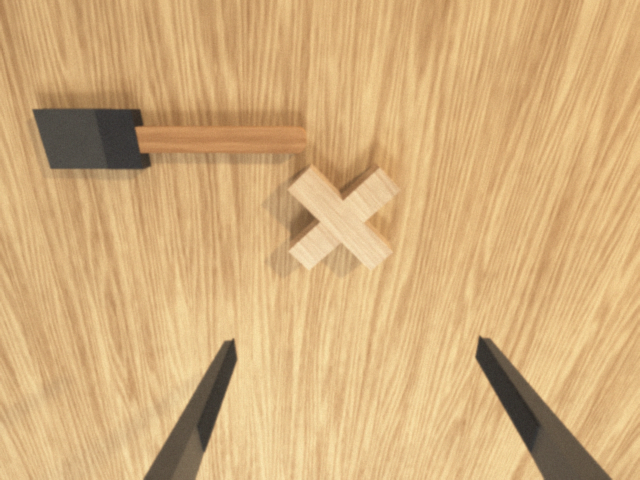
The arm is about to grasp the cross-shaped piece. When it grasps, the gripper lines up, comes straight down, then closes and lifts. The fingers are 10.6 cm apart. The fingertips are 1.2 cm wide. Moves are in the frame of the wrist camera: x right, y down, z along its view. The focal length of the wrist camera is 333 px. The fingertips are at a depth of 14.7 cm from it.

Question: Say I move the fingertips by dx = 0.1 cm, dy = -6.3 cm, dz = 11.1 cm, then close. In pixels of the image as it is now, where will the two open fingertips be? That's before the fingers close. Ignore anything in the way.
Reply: (272, 220) and (409, 218)

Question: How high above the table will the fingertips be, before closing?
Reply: 1.5 cm

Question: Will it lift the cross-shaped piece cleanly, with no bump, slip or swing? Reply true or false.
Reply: true
